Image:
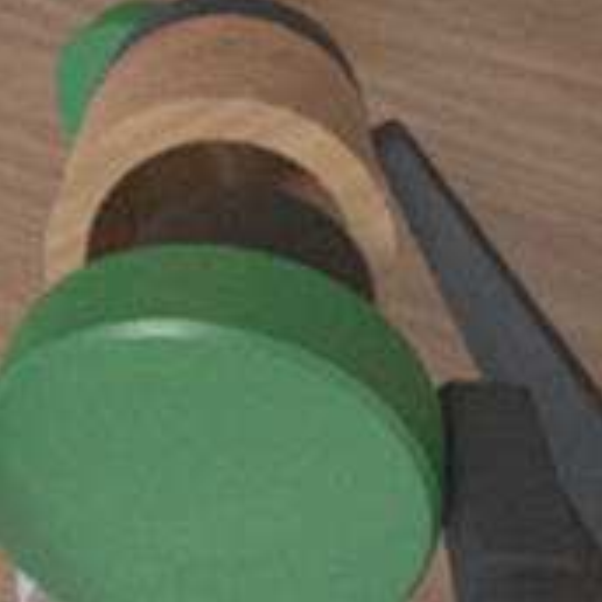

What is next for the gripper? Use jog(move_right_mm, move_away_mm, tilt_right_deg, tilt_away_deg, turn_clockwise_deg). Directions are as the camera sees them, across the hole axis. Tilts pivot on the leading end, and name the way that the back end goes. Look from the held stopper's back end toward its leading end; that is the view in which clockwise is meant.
jog(-3.7, 0.1, 7, -10, 0)
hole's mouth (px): (219, 269)
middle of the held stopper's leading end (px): (249, 293)
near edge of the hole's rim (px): (223, 139)
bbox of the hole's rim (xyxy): [85, 139, 355, 384]
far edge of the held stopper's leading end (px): (247, 386)
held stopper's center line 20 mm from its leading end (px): (223, 404)
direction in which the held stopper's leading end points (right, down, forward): [0.16, -0.65, 0.74]
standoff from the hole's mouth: 6.5 mm
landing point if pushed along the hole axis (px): (249, 269)
